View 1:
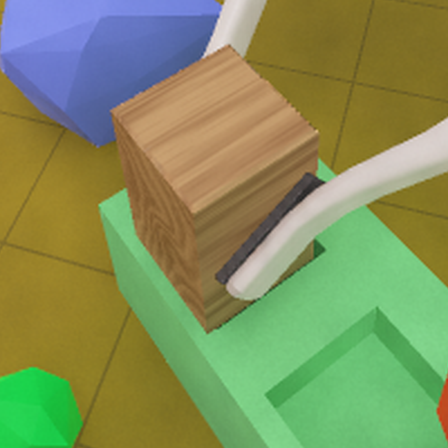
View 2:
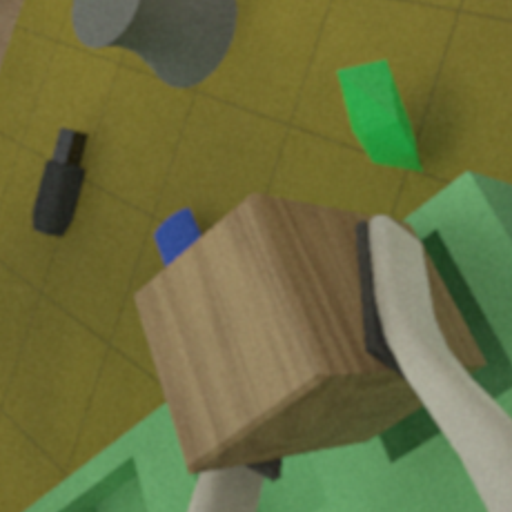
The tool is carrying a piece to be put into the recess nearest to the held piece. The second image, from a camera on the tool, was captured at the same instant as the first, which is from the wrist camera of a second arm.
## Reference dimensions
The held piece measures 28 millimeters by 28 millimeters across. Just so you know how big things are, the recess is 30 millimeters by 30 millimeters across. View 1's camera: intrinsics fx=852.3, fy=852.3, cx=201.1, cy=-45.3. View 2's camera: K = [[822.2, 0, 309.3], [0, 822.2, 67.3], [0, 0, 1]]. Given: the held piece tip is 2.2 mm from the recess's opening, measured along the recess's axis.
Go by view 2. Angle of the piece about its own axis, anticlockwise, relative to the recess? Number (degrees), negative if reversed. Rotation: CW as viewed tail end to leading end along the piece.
0

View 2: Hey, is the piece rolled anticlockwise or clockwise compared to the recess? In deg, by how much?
0°

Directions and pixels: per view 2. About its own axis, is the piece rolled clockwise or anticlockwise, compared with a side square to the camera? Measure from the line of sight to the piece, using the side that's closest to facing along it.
anticlockwise

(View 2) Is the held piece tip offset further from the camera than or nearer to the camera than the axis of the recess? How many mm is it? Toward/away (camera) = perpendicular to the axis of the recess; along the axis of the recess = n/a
3.4 mm further

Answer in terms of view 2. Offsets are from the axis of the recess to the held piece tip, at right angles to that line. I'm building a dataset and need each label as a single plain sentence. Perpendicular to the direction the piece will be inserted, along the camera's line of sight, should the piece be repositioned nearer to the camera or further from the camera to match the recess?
It should be repositioned nearer to the camera.

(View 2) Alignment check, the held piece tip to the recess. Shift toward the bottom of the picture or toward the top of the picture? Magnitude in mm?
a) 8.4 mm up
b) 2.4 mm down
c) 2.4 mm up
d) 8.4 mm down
b

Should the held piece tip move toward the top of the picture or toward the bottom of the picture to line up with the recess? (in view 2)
down

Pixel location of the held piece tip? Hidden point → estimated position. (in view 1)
[223, 248]

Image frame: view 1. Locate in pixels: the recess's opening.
[232, 238]

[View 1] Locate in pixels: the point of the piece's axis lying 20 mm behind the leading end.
[218, 197]

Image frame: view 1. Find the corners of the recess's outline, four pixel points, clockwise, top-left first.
[141, 226], [245, 160], [326, 250], [217, 329]

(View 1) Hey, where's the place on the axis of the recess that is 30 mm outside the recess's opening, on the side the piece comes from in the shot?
[226, 159]

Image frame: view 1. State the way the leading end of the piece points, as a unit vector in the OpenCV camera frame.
[0.06, 0.75, 0.65]

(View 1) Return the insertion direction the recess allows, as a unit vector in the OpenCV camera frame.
[0.06, 0.75, 0.65]

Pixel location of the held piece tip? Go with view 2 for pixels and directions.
[391, 330]

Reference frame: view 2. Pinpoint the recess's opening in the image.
[414, 344]

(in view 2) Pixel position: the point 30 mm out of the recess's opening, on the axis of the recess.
[314, 346]

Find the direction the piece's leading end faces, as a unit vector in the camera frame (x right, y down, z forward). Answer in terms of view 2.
[0.61, 0.24, 0.76]

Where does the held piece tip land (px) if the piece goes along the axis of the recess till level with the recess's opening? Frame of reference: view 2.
[397, 330]

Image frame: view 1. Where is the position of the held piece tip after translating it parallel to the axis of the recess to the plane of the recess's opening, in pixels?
[223, 253]

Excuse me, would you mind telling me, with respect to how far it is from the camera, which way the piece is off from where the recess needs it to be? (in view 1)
Too near the camera
